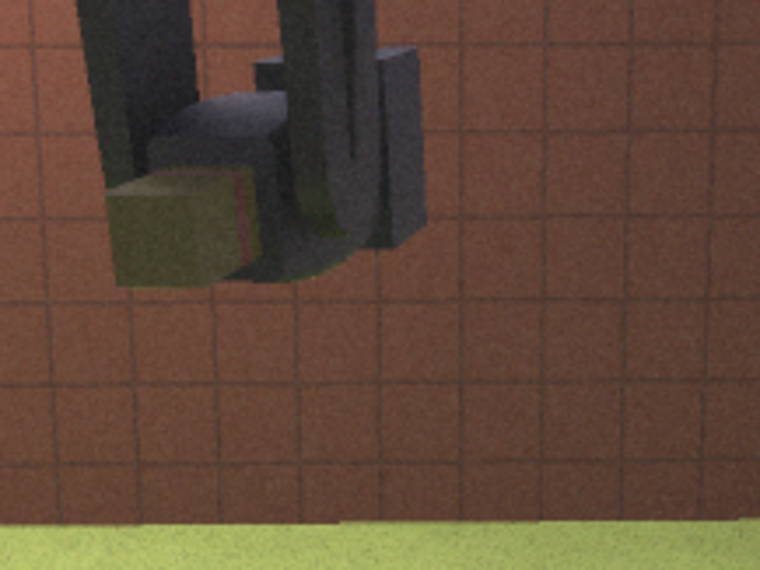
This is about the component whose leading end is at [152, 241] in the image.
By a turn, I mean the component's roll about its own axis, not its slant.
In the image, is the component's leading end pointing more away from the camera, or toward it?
toward
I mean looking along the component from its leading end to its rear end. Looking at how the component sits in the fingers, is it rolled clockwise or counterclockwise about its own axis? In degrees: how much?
0°
